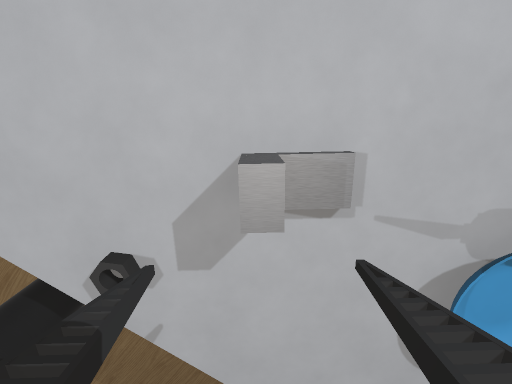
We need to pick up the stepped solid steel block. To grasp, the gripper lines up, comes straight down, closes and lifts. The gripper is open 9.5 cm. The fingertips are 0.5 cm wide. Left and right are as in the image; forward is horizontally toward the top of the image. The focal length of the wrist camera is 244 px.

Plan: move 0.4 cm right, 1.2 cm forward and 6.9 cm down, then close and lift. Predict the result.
The fingers miss it, and close on air.
